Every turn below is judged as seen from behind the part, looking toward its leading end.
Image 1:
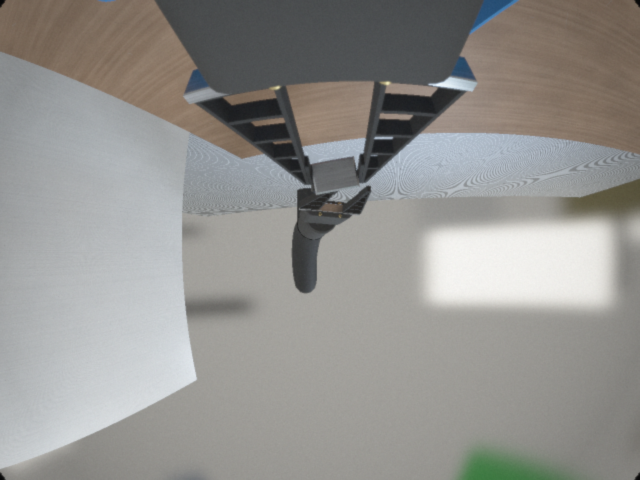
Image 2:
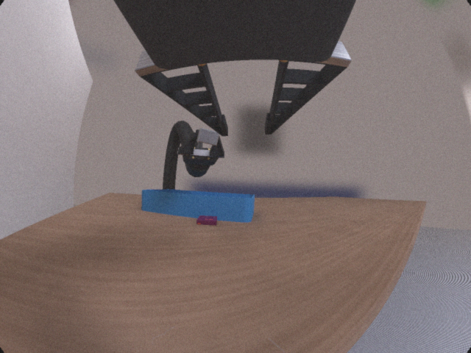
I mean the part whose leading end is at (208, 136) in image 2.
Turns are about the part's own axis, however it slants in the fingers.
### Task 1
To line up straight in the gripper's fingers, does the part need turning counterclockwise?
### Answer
no
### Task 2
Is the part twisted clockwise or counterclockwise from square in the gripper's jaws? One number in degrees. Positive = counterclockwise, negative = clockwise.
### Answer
8
